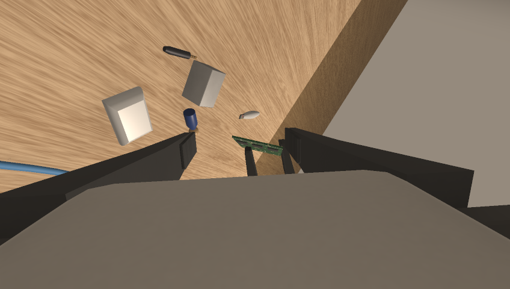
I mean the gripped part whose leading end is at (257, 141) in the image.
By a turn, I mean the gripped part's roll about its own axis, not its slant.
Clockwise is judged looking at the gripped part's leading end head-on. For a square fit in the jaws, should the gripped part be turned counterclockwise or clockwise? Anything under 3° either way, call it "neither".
counterclockwise
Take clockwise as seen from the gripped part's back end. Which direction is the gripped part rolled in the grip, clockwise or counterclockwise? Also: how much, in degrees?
counterclockwise, 24°
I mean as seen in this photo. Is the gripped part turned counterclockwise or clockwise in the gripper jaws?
clockwise
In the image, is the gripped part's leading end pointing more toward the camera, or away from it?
toward
